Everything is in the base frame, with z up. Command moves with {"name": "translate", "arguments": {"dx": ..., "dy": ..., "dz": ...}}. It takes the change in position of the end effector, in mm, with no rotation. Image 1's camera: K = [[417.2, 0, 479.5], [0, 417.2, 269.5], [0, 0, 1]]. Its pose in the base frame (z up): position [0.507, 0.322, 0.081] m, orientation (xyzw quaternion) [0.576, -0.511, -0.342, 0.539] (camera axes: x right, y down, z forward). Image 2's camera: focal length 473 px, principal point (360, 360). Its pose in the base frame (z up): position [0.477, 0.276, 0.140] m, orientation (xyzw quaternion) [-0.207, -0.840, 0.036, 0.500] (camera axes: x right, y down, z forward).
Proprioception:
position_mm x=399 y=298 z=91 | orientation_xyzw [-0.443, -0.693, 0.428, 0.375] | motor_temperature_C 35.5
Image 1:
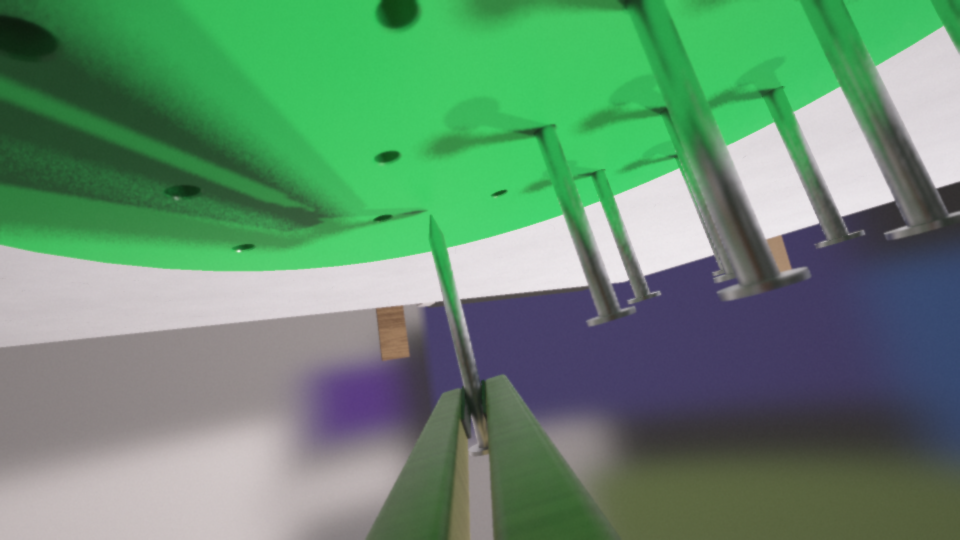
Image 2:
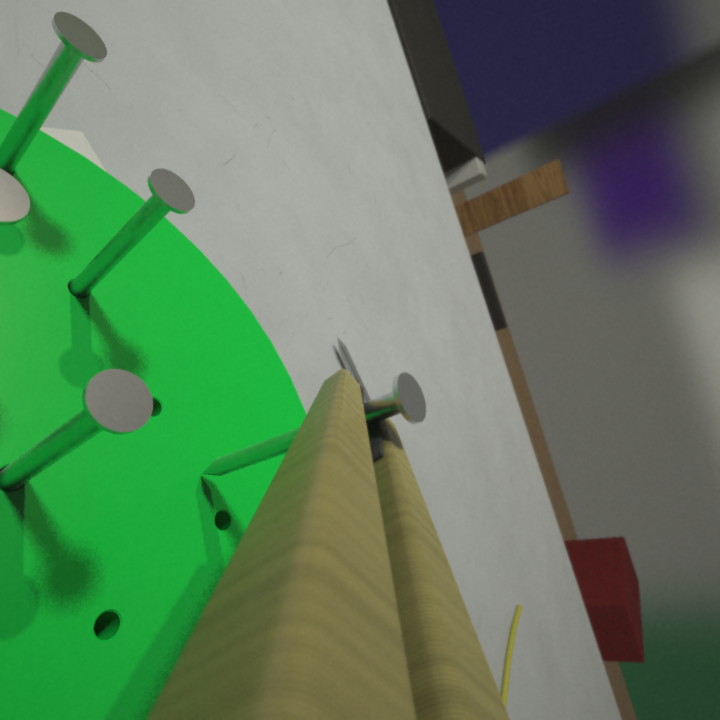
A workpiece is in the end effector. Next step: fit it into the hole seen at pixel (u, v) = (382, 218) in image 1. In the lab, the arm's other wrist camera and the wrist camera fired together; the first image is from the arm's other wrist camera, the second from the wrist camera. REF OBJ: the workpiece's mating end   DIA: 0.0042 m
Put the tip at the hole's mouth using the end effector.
{"name": "translate", "arguments": {"dx": 1, "dy": 13, "dz": 1}}
